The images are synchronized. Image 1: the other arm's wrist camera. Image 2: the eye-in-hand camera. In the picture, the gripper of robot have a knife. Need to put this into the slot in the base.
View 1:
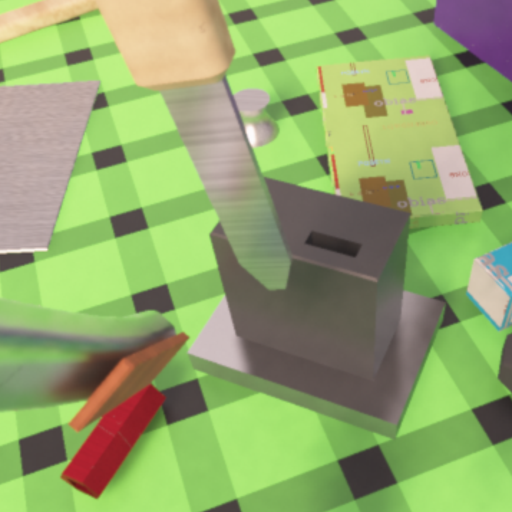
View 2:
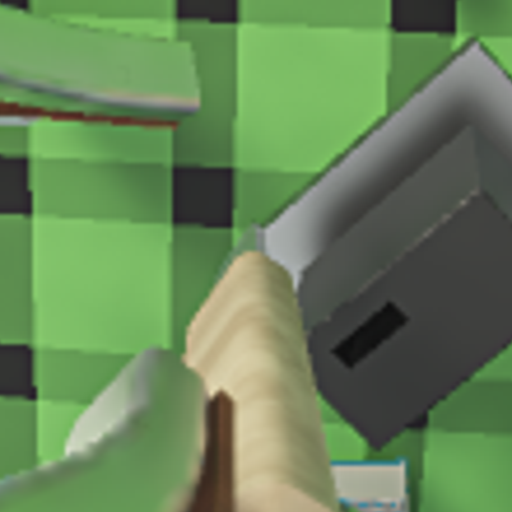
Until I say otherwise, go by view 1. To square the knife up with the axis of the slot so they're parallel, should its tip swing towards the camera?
no

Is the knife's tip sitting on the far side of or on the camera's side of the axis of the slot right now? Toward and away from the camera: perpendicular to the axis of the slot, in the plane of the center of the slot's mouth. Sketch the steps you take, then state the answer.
View 1: tip at (277, 287), slot at (333, 243)
View 2: tip at (238, 244), slot at (370, 335)
Let g be the gap along the axis, d the offset away from view 1's camera, and s the offset to the right in view 1
s ≈ -13.5 mm
In view 1 it looks -8.4 mm out along the axis: 0.71 g + 0.71 d + 0.04 s = -8.4
In view 2 it looks -22.3 mm across the axis (right is positive): 0.97 d - 0.25 s = -22.3
Solving: g = 15.4 mm, d = -26.5 mm
Answer: camera's side

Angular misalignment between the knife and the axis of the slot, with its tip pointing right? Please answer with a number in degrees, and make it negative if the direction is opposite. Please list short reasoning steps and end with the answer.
Tip at (277, 287)
50 mm back along its center line: (178, 51)
If it were straight, that would be at (240, 53)
The difference has a component of 63.6 px left
At about 7.0 px/mm, that's 63.6 / 7.0 = 9.1 mm
Its rear end leans asin(9.1 / 50) = 10° that way, so its tip points right
Answer: 10

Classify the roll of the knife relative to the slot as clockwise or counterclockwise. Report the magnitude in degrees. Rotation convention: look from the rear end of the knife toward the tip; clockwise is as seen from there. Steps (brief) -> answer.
Across its tip, its midline runs from (269, 287) to (285, 287)
Matched to the slot, that would run from (269, 286) to (285, 289)
So it's rolled about 12° counterclockwise
Answer: 12 degrees counterclockwise

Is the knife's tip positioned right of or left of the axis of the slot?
left
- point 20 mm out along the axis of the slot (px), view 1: (330, 180)
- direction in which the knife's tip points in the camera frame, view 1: [0.24, 0.60, 0.76]
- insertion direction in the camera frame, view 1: [0.05, 0.57, 0.82]
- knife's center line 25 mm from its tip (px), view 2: (239, 275)
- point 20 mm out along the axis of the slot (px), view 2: (365, 382)
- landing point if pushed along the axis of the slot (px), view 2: (250, 215)
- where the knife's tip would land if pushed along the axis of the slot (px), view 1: (284, 333)

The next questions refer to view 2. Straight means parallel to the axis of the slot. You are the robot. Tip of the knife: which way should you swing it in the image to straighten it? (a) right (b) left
a

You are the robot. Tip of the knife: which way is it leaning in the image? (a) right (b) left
b
